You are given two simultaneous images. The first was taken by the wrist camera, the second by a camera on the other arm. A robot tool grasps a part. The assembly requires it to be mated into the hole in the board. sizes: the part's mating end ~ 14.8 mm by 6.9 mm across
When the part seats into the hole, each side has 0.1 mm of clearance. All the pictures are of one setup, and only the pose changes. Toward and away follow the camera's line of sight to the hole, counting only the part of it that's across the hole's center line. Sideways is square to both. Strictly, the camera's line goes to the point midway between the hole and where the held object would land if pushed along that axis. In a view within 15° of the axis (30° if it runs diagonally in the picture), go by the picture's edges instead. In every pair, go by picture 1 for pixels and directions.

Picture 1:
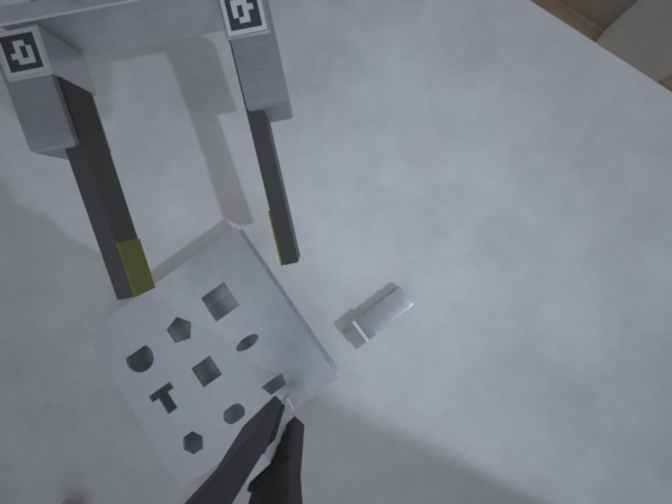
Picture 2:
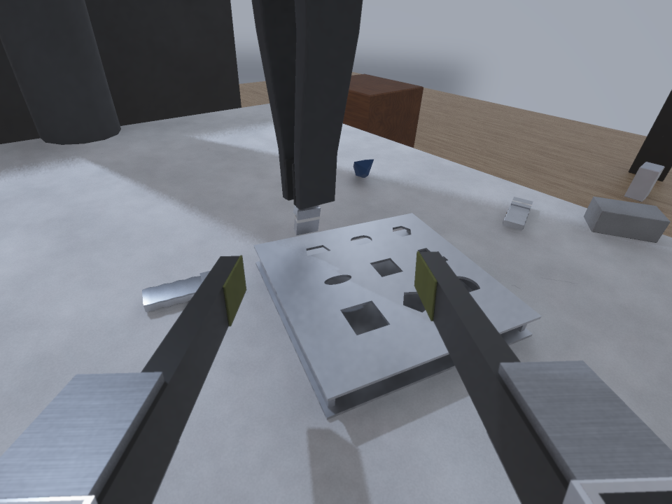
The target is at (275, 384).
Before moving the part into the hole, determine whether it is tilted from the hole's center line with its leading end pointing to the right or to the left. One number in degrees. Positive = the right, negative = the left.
+3

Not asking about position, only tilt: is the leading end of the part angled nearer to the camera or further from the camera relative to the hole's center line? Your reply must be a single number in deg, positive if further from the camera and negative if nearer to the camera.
-5

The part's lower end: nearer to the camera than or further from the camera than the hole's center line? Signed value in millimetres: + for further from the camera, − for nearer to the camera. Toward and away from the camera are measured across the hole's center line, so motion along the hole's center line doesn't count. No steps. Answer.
+1.5

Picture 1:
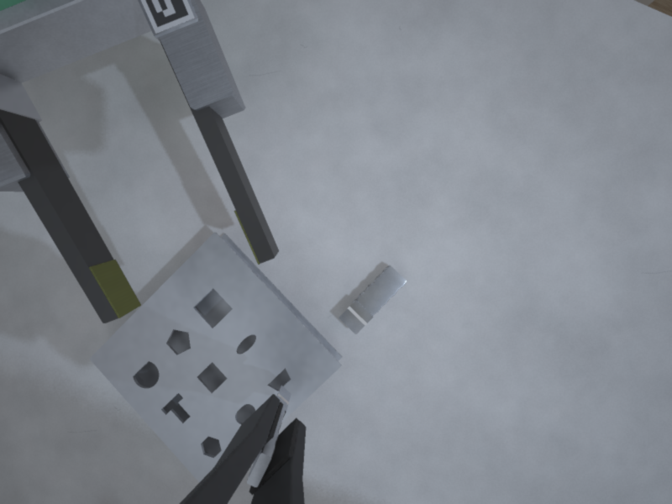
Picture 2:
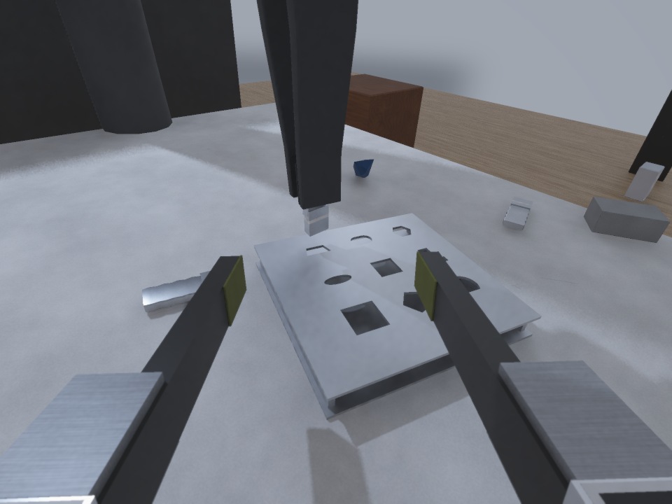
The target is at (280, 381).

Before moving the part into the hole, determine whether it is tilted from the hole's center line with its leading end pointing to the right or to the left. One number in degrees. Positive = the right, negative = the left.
-4

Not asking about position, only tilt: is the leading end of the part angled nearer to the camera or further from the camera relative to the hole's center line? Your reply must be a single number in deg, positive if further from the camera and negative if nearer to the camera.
-2

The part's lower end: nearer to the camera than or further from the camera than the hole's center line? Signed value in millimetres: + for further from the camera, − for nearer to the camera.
+3.3

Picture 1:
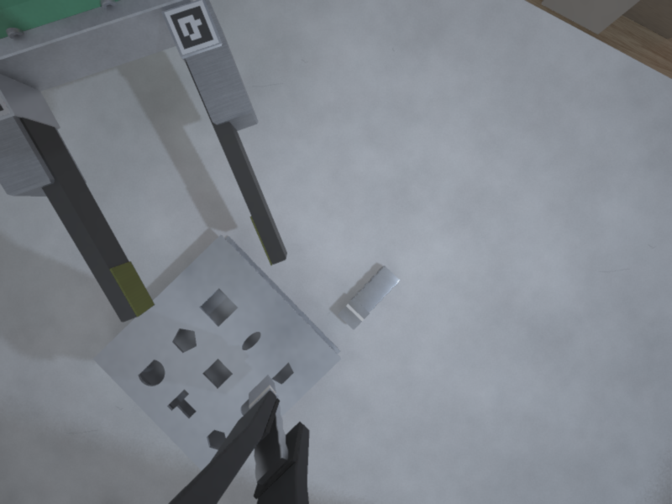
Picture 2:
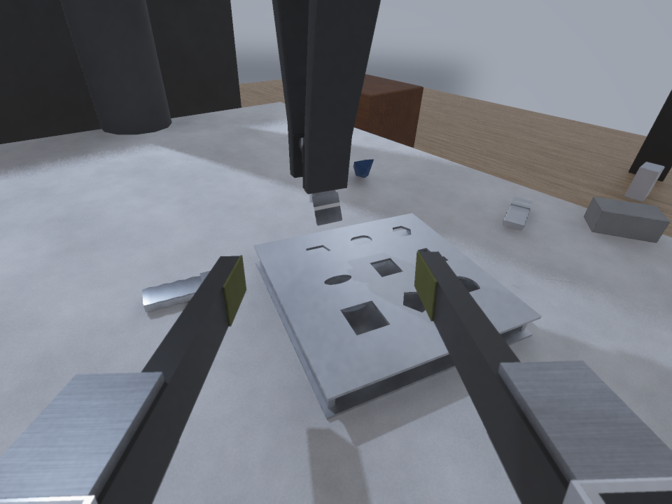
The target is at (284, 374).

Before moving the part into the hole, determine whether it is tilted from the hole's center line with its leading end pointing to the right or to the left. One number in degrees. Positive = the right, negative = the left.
-24

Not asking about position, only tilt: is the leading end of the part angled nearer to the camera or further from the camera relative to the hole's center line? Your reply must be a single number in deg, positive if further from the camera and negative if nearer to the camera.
-9

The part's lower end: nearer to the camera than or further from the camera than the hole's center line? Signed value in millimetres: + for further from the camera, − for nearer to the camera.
-0.6

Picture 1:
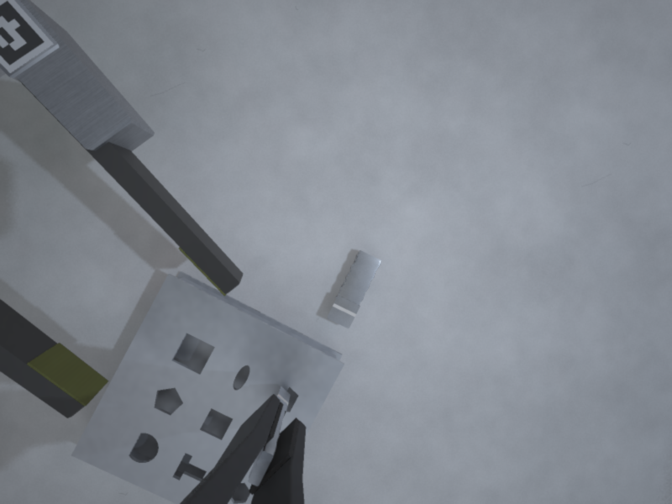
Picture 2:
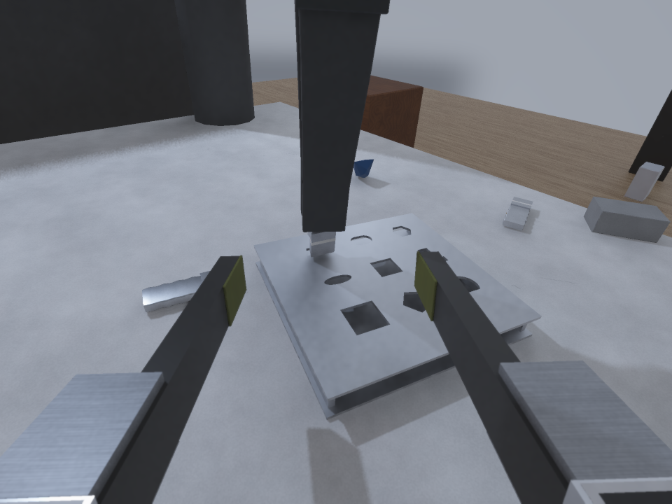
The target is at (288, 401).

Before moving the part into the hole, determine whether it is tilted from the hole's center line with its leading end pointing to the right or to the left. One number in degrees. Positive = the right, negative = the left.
+2

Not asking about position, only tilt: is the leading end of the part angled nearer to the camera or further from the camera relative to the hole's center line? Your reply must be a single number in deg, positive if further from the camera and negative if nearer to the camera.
-1

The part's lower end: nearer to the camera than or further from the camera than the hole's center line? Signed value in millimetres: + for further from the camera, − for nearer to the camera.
-1.1
